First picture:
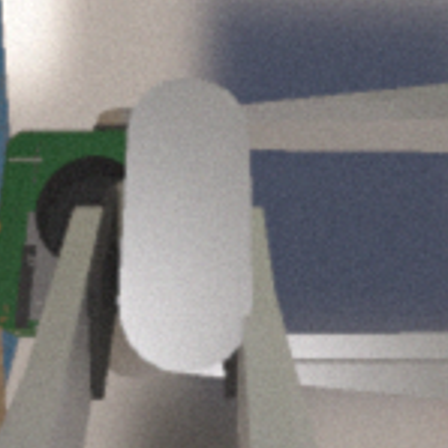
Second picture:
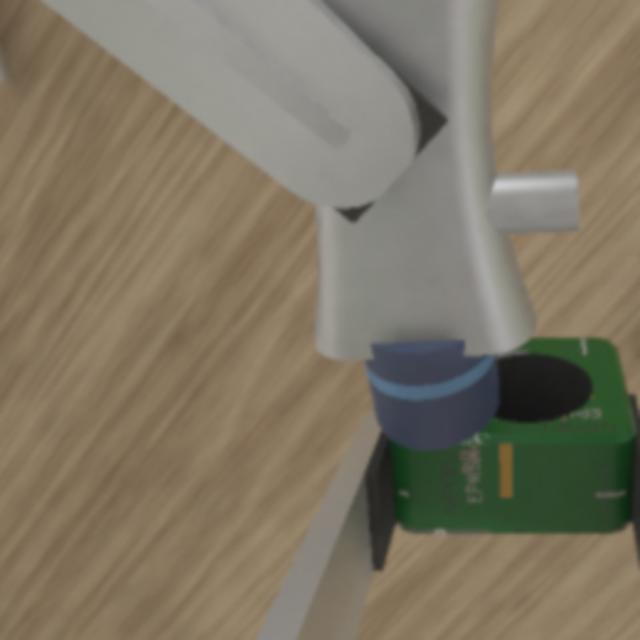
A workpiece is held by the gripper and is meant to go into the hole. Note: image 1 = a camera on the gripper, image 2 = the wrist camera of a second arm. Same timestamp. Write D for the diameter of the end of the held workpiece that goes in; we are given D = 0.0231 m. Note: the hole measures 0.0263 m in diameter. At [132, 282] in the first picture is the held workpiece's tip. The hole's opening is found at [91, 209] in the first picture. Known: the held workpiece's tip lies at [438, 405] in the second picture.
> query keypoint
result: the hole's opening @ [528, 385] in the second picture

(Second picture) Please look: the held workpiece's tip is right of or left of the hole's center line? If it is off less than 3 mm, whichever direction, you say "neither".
Left
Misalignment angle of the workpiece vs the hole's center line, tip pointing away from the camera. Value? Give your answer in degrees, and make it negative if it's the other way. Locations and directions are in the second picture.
9
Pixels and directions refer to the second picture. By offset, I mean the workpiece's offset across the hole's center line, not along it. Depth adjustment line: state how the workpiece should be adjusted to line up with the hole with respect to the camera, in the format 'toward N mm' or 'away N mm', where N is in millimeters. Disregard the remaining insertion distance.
away 9.0 mm
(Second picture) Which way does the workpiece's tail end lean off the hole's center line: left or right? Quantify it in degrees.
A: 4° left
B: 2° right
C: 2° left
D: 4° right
A
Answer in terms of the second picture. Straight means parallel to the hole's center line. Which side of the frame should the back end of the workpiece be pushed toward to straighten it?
Right
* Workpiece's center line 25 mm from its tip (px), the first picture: [143, 268]
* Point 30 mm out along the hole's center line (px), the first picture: [74, 174]
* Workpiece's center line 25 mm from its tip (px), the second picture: [422, 293]
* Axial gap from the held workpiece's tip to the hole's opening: 2.0 mm
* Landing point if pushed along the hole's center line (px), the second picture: [439, 415]
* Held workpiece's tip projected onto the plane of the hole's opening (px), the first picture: [132, 283]
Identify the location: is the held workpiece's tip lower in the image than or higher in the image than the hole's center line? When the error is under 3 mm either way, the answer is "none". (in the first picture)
Lower
